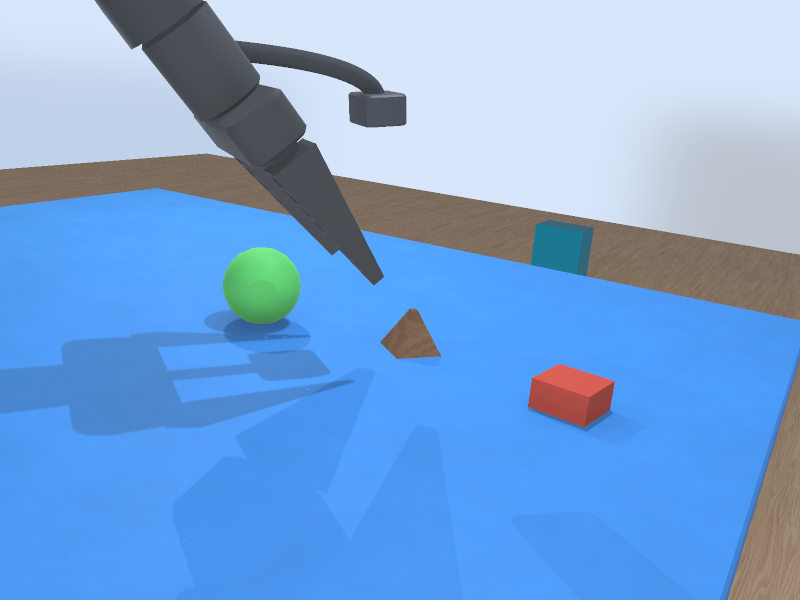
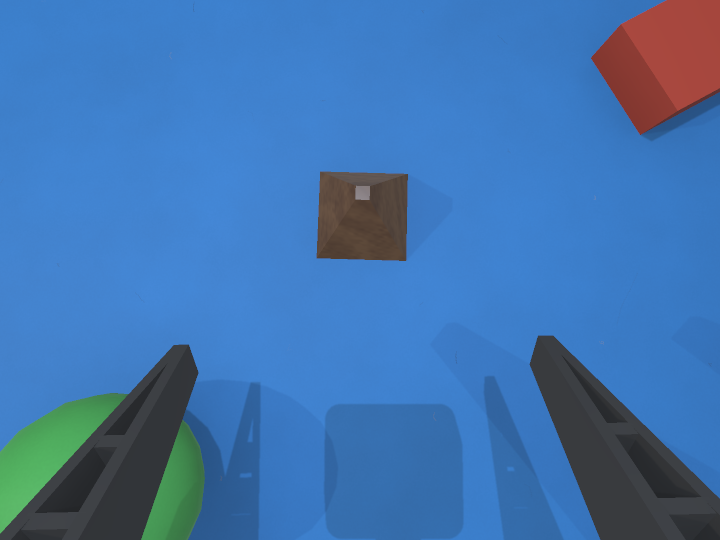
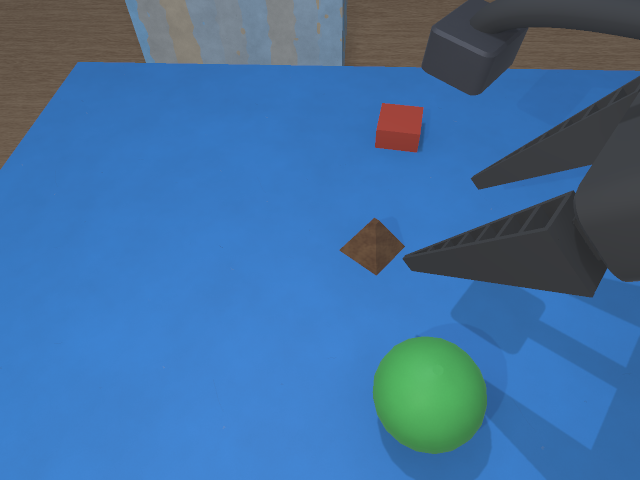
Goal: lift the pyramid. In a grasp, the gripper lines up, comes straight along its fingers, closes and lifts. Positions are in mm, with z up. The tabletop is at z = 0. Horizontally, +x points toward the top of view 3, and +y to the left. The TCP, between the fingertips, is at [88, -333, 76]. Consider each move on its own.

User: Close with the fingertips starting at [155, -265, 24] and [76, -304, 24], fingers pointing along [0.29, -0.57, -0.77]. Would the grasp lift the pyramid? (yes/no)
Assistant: no

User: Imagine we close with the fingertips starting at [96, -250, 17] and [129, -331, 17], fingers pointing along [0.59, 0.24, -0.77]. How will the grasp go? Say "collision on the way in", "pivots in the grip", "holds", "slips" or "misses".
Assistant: slips

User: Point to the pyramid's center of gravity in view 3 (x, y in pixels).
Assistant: [372, 240]

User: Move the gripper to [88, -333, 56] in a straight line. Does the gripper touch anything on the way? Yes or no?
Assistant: No

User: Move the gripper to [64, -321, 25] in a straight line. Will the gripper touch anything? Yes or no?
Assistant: Yes

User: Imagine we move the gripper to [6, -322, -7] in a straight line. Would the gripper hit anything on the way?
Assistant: Yes
